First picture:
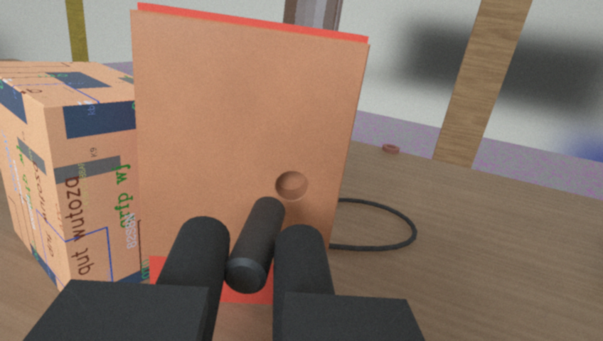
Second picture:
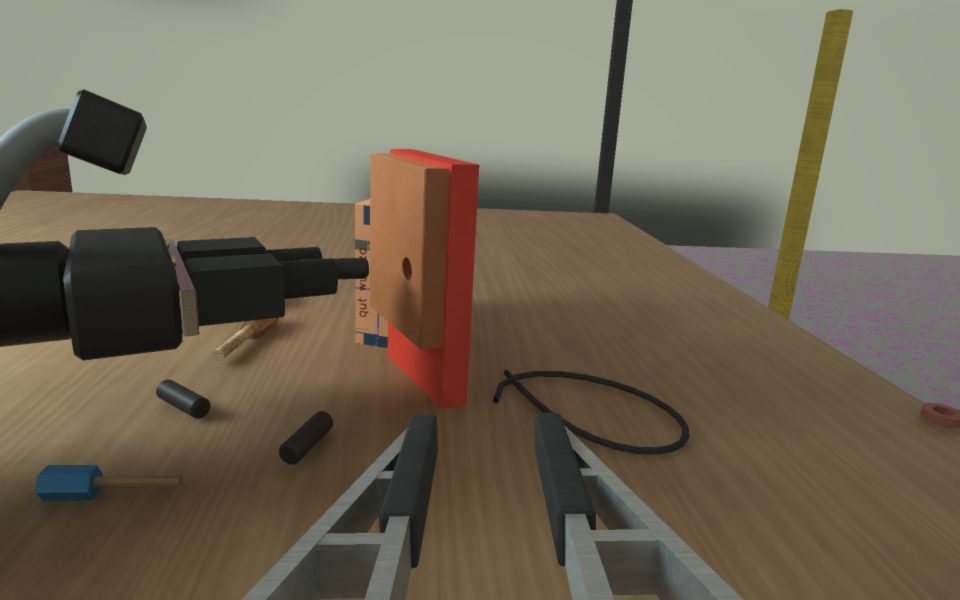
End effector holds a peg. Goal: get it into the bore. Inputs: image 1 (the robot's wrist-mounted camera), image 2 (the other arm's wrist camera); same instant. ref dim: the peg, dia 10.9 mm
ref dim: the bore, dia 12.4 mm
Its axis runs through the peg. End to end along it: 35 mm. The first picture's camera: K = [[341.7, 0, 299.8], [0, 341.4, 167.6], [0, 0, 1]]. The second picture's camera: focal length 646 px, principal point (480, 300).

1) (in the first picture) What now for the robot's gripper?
Tilt the peg's back end 9 degrees right, pivoting on its tip. Move the peg 8 mm right and 1 mm to the far side. Then guide it straight in.

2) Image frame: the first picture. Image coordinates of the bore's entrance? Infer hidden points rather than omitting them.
(291, 186)

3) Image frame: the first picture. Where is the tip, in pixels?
(269, 209)

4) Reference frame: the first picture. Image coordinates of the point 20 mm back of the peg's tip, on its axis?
(256, 244)

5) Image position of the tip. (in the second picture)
(367, 268)

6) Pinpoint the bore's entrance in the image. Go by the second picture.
(406, 269)

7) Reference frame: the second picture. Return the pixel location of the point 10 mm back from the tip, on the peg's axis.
(348, 268)

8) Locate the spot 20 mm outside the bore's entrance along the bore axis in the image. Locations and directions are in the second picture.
(370, 272)

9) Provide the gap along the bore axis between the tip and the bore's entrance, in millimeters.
19

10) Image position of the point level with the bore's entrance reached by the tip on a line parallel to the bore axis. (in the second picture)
(400, 265)

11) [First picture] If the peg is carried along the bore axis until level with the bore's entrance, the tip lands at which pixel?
(270, 184)
